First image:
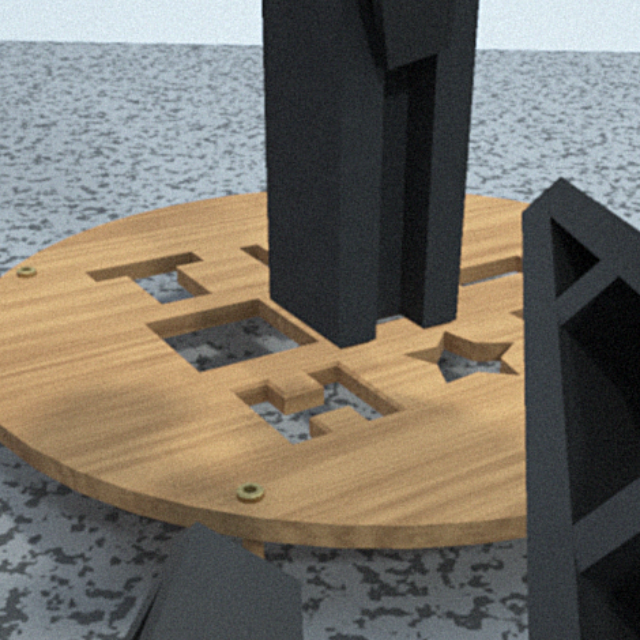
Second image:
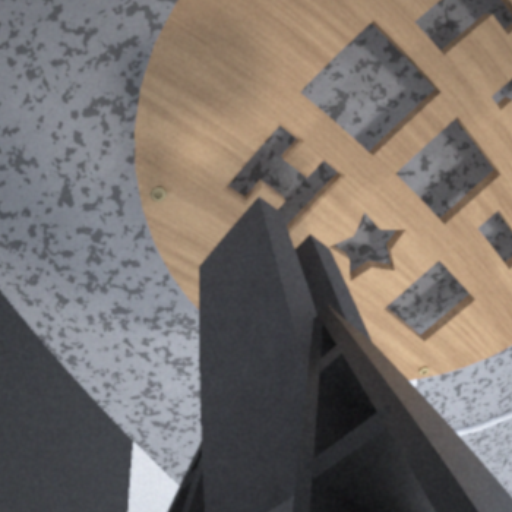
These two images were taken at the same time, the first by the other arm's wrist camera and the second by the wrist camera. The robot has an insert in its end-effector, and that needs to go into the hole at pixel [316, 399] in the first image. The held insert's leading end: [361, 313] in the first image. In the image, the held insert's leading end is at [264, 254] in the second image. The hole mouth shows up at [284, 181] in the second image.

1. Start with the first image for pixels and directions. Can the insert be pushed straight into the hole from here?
Not yet. Shift the insert 11.5 mm left and 15.5 mm farther from the camera. Then slide it straight in.
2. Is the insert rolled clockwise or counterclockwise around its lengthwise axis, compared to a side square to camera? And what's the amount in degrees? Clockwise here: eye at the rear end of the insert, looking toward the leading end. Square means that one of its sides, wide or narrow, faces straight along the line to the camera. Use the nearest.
33° counterclockwise
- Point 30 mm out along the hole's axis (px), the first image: [315, 294]
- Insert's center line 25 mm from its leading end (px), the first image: [363, 211]
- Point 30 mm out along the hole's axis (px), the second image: [296, 210]
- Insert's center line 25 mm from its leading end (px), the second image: [273, 295]
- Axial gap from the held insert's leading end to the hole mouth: 31.6 mm
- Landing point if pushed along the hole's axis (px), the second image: [256, 217]
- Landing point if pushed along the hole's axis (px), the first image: [360, 427]
